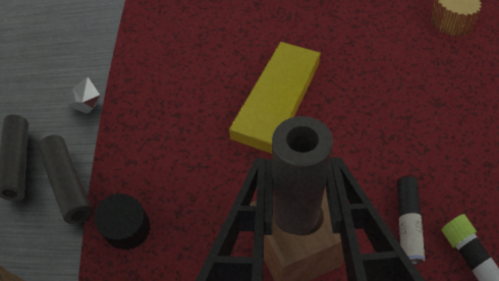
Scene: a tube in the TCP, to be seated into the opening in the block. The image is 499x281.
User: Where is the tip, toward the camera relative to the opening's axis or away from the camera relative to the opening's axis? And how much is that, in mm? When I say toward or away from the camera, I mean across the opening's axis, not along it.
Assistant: 5 mm toward

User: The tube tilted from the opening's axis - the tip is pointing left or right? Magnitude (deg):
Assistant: 0 degrees

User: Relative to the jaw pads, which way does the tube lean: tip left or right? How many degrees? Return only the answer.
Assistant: 0 degrees

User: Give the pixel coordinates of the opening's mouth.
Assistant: [302, 216]

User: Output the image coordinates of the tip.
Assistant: [296, 214]

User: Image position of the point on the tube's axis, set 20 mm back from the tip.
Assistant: [298, 188]

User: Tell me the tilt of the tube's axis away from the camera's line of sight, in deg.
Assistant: 24

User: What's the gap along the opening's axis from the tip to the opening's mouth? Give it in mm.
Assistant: 13 mm

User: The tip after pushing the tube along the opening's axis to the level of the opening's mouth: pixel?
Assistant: [294, 227]

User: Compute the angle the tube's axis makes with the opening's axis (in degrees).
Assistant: 0
